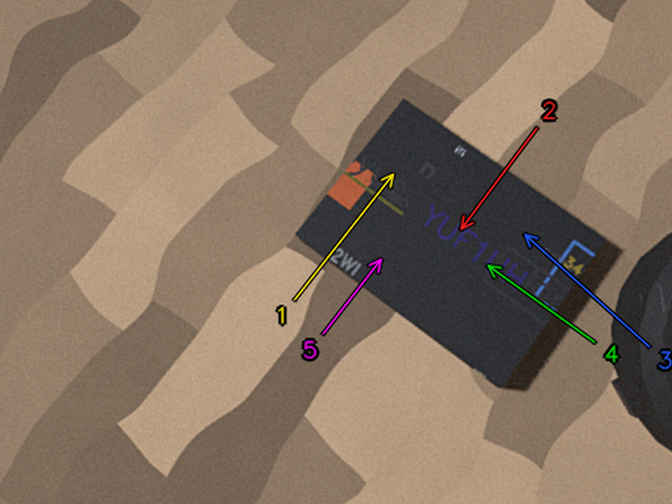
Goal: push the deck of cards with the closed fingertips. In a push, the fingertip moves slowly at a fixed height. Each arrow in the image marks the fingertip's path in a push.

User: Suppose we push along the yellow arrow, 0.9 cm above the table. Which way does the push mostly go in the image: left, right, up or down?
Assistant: up

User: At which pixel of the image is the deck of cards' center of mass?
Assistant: [450, 241]

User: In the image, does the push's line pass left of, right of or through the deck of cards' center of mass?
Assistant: Left of it

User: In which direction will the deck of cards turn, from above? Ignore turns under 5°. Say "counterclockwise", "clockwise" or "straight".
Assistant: clockwise
